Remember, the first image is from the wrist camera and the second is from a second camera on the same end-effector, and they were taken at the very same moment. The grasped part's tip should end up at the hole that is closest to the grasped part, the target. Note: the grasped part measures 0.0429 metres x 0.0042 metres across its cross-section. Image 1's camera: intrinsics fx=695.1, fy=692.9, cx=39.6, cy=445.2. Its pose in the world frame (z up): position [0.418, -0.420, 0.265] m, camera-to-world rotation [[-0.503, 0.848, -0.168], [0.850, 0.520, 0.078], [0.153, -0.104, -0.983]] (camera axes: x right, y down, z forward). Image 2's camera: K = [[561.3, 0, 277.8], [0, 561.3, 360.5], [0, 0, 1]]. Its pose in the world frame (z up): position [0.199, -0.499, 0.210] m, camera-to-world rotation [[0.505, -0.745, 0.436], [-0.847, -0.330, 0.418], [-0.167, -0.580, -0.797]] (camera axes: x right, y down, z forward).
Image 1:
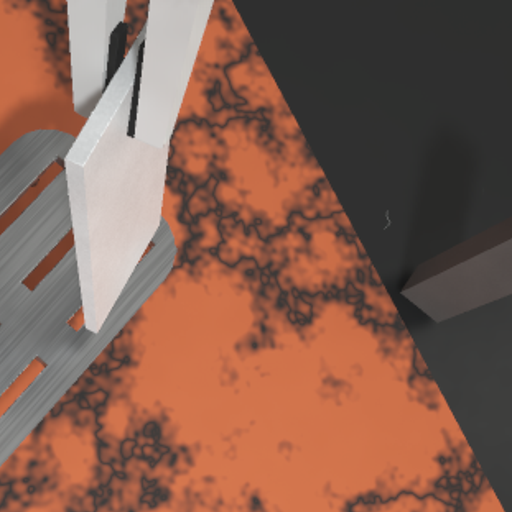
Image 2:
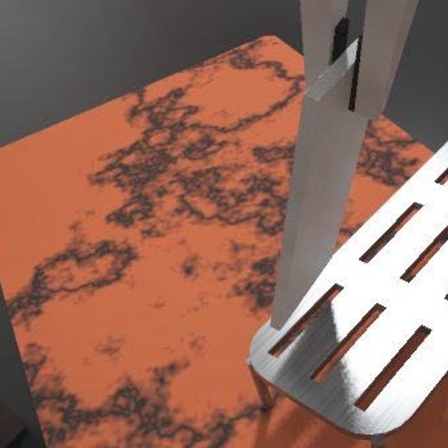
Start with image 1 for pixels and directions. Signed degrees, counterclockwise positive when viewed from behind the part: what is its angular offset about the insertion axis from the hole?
+11

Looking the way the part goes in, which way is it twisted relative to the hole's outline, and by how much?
Counterclockwise, 11°

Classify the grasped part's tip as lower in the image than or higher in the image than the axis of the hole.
Lower

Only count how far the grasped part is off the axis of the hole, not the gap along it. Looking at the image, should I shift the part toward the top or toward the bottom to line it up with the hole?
Shift it toward the top of the image.

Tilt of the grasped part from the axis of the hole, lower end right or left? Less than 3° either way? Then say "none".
Right

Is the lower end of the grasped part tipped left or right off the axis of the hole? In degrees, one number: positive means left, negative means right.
-15

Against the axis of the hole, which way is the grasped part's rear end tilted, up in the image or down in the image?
Up

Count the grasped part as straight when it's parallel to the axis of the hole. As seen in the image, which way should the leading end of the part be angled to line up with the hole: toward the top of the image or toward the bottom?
top

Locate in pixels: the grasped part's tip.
(122, 276)

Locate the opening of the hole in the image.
(111, 282)

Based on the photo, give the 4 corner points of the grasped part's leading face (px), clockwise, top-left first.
(148, 219), (159, 225), (97, 334), (85, 328)

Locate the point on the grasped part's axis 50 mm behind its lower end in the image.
(124, 193)

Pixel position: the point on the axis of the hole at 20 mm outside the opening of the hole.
(127, 261)

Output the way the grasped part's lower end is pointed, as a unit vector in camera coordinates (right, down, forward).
[0.11, 0.19, 0.98]

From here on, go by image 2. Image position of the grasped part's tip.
(302, 290)

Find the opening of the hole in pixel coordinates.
(307, 318)

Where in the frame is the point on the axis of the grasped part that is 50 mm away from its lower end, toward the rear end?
(323, 190)

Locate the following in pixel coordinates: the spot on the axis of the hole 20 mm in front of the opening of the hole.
(300, 284)

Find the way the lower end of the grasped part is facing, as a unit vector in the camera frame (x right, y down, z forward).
[-0.09, 0.51, 0.85]

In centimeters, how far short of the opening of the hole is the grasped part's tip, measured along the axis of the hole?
1.37 cm

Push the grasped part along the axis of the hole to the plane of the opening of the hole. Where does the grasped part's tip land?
(306, 313)

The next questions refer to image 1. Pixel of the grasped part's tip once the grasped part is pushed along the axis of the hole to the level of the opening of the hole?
(112, 289)

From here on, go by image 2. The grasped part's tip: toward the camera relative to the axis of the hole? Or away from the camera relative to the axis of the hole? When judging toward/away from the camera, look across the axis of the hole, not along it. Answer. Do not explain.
Away

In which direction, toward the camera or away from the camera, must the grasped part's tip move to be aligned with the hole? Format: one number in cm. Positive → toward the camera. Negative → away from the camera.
+0.27

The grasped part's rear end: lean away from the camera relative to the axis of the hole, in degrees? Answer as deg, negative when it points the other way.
-7

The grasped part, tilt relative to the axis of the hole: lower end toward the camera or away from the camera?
Away
